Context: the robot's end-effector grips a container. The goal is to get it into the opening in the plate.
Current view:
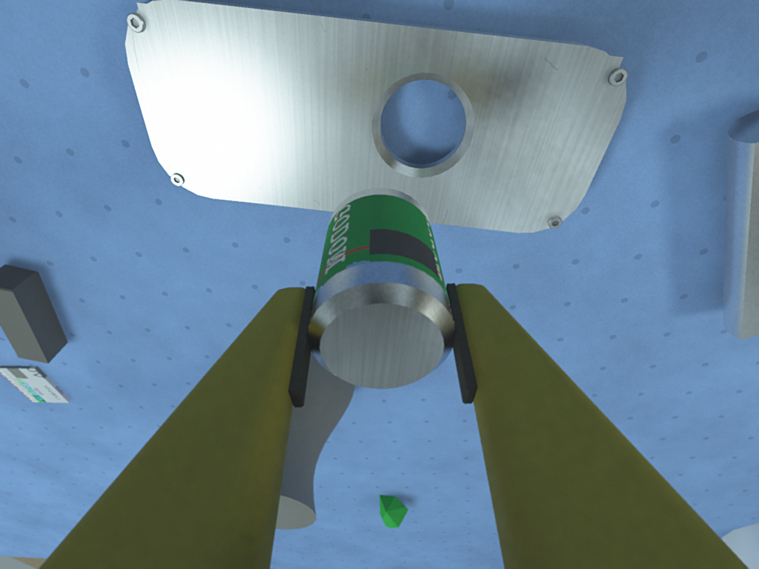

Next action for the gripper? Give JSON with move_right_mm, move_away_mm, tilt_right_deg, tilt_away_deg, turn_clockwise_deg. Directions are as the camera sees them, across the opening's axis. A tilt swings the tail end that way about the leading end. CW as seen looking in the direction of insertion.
{"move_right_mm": 8.7, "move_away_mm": -10.5, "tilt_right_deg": -5, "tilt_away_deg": 2, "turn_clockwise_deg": 0}
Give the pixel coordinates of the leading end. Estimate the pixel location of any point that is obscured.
(379, 231)
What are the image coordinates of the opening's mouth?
(422, 129)
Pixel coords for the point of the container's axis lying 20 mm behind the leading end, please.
(380, 288)
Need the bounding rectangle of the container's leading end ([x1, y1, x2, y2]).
[338, 193, 420, 265]
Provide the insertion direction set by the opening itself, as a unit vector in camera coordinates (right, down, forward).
[0.08, -0.64, 0.77]
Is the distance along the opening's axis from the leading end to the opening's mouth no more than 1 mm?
No
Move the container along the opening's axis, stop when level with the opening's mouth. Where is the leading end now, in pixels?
(389, 164)
